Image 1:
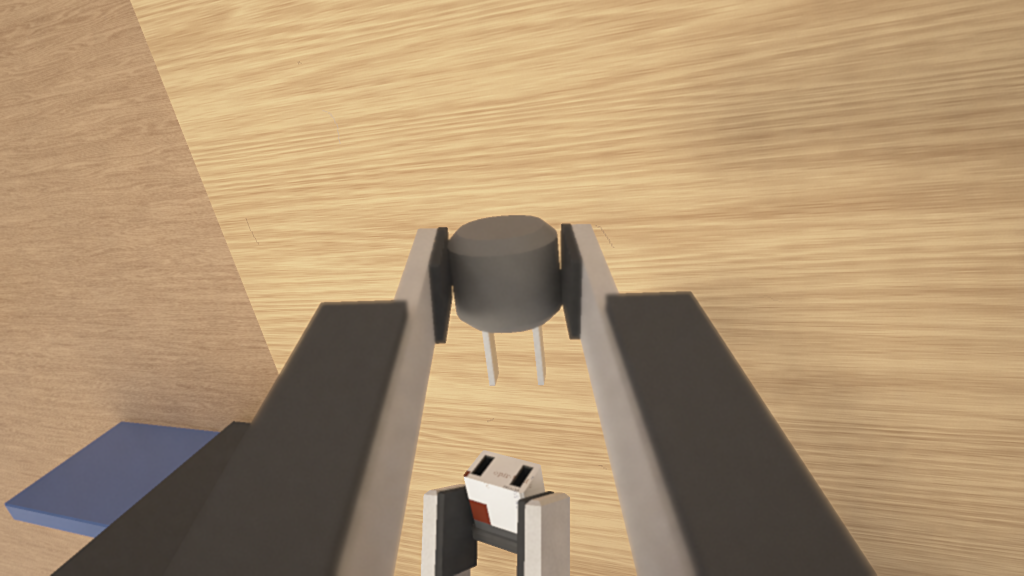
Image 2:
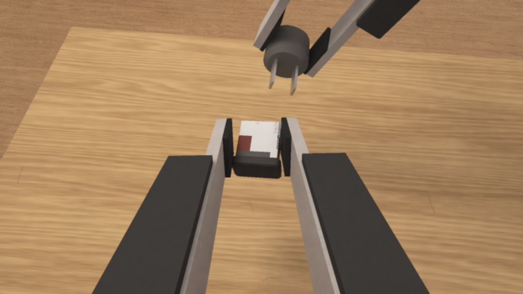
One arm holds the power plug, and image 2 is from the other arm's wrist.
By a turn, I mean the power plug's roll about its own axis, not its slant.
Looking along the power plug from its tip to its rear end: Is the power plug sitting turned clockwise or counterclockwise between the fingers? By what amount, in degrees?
counterclockwise, 9.1°
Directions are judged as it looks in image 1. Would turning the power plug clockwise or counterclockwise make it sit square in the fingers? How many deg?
counterclockwise, 9.1°
